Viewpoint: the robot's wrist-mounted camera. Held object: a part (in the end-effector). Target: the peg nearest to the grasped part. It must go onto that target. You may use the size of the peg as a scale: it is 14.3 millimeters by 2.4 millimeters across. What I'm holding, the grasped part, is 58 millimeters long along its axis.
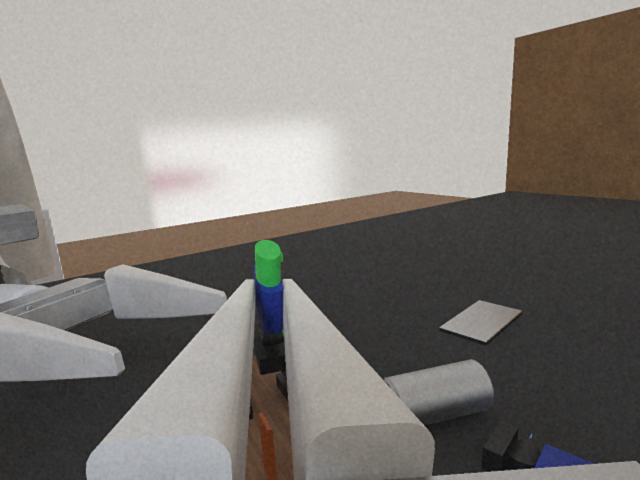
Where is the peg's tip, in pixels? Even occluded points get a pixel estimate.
(264, 420)

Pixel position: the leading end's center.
(269, 354)

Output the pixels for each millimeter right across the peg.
2.1

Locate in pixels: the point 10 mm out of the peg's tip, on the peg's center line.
(263, 402)

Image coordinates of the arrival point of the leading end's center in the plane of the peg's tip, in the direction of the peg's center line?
(275, 410)

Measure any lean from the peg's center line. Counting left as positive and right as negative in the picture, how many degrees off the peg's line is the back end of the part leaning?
-3.0°

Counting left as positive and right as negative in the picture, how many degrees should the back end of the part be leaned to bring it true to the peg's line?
3.0°

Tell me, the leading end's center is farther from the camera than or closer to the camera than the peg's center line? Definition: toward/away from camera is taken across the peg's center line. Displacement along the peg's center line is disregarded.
Farther

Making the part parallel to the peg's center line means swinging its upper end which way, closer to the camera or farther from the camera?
Farther

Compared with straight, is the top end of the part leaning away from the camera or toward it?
Toward

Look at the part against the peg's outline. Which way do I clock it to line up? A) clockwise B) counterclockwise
B

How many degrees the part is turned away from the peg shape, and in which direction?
9.8° clockwise

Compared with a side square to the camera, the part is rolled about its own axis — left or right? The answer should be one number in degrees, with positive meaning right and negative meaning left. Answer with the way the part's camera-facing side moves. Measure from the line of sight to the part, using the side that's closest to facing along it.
10.1

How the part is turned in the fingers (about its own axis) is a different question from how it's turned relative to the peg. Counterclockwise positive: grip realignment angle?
-10.8°

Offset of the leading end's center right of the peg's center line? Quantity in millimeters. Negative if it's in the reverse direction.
6

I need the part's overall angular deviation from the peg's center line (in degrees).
13.8
